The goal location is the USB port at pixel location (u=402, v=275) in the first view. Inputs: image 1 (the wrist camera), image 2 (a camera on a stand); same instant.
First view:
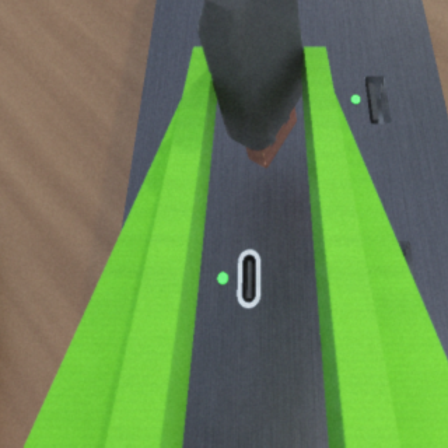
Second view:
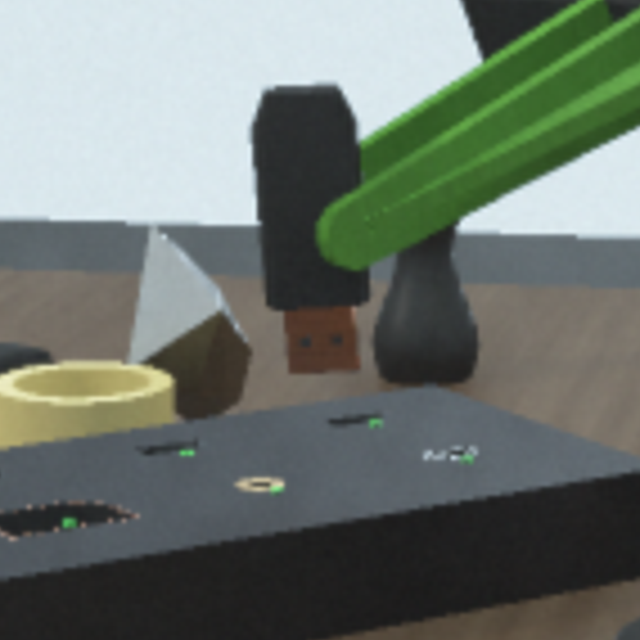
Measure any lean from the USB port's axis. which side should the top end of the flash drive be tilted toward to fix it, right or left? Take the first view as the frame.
right
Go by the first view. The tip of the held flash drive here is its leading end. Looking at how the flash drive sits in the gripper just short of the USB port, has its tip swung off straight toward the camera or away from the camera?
Its tip has swung 5° toward the camera.
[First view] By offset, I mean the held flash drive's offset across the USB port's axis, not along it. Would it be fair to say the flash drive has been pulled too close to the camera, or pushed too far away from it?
pushed
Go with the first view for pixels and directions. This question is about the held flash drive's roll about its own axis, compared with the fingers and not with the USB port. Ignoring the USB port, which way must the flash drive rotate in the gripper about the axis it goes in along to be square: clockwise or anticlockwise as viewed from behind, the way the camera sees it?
anticlockwise
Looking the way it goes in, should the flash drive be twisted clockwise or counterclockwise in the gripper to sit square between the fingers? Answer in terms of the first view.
It should be twisted counterclockwise in the gripper.
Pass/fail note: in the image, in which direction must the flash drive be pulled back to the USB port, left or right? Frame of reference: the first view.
Right
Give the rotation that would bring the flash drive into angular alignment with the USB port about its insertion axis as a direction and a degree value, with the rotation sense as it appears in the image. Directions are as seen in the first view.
anticlockwise 32 deg
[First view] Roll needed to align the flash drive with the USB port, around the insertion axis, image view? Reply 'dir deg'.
ccw 32
